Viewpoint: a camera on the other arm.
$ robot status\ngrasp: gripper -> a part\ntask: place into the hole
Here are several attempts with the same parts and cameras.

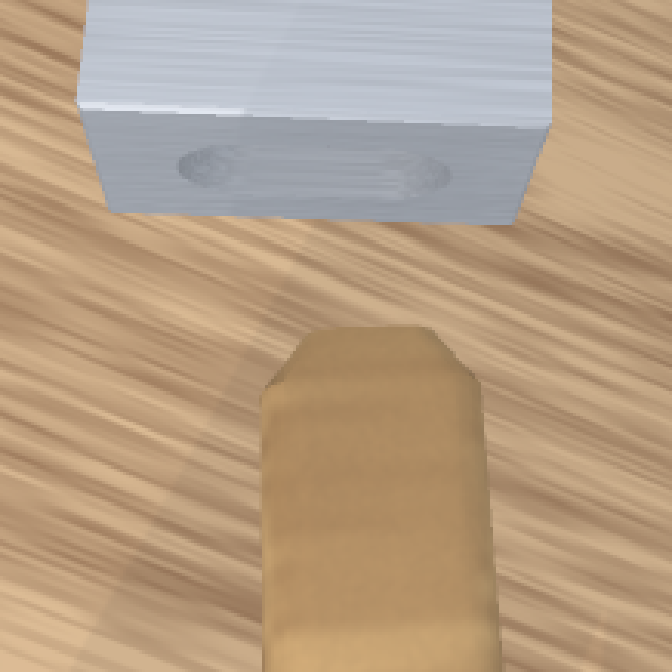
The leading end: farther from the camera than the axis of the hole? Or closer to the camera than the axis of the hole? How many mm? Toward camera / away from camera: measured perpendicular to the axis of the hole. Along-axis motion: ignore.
2.1 mm farther
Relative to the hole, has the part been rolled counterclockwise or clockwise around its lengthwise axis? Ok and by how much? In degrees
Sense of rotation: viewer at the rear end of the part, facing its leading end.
4° clockwise
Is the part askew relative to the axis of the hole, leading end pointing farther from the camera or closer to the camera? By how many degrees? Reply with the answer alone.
7° farther
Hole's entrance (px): [315, 172]
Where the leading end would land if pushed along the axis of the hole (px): [375, 184]

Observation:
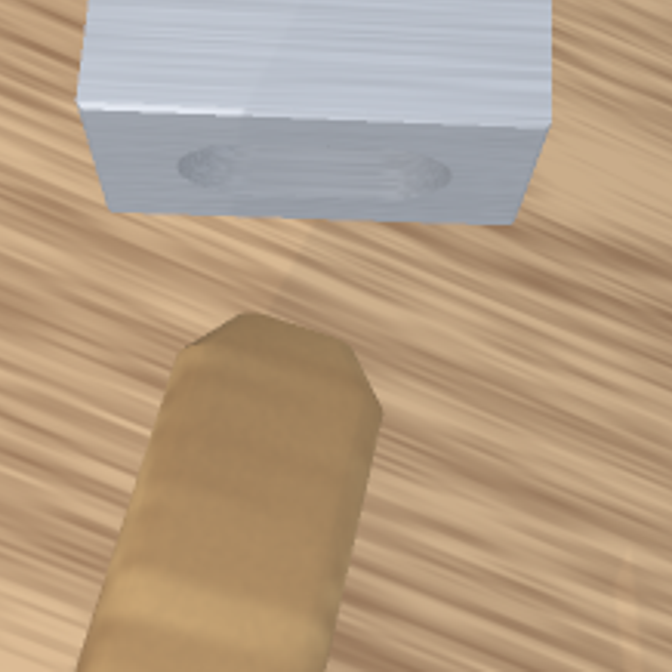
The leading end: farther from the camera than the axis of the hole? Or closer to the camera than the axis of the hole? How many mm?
6.4 mm farther
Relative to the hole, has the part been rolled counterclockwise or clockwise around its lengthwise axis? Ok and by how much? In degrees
14° clockwise
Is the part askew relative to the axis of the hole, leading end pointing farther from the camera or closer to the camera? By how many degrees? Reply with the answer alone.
16° farther
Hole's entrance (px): [315, 172]
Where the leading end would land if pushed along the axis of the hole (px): [302, 200]

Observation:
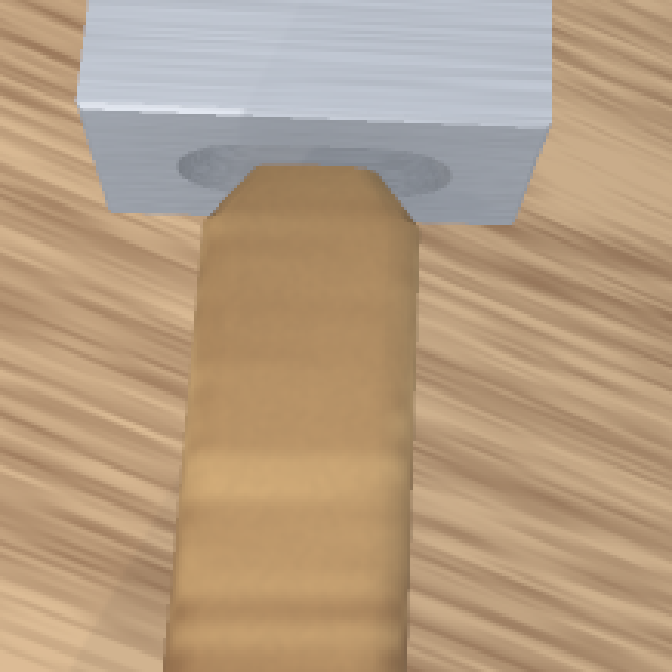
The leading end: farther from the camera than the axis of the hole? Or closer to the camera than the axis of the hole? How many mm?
0.0 mm
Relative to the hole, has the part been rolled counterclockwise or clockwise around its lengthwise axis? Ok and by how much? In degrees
0°
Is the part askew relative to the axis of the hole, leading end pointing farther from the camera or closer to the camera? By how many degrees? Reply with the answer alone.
0°
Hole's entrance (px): [315, 172]
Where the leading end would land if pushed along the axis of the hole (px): [315, 172]

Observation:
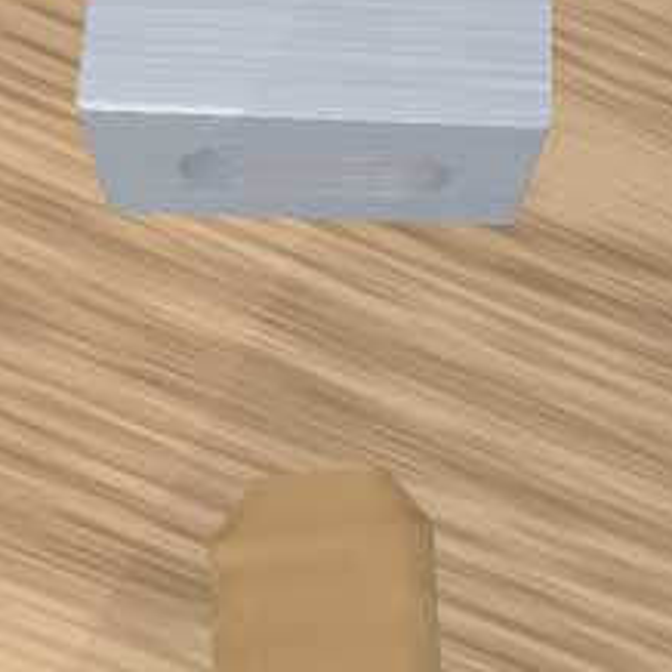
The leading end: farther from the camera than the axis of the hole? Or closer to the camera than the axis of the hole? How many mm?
5.9 mm farther
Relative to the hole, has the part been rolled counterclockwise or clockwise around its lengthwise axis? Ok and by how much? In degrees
2° clockwise
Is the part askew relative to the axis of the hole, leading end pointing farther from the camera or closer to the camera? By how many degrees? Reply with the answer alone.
7° closer
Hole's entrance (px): [315, 172]
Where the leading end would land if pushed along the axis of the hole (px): [335, 198]

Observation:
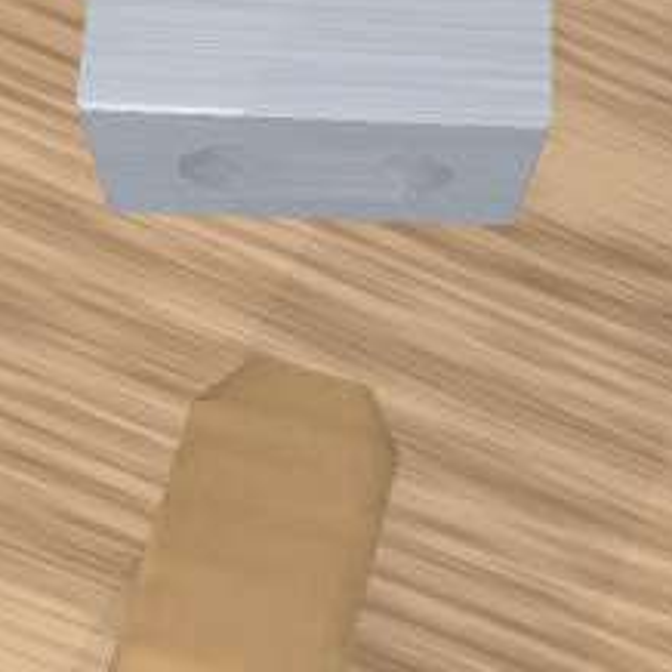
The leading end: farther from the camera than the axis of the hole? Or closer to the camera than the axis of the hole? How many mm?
6.1 mm farther
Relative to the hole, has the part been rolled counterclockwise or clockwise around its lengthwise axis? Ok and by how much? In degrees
7° clockwise
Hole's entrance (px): [315, 172]
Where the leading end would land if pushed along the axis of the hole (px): [321, 199]

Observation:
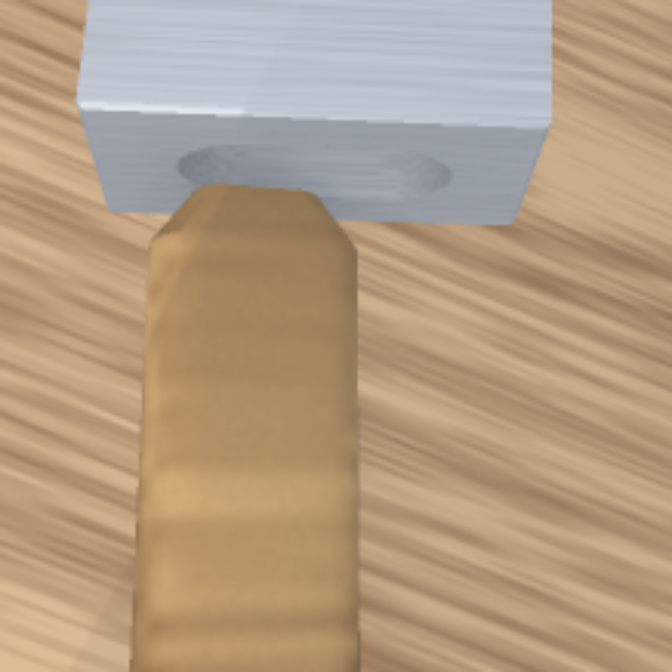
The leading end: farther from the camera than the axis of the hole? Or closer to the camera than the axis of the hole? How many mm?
4.4 mm farther
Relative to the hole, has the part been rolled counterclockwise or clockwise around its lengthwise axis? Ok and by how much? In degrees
19° clockwise
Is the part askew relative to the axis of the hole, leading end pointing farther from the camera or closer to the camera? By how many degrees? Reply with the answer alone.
1° closer
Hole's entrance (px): [315, 172]
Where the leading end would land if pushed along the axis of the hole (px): [256, 189]
